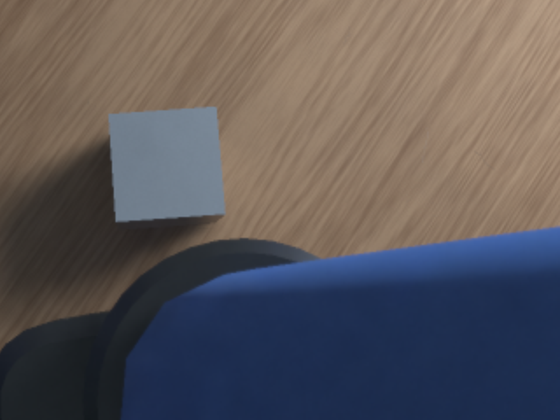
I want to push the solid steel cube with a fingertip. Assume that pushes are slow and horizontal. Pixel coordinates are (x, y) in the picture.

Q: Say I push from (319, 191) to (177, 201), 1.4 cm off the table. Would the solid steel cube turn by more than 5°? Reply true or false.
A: true
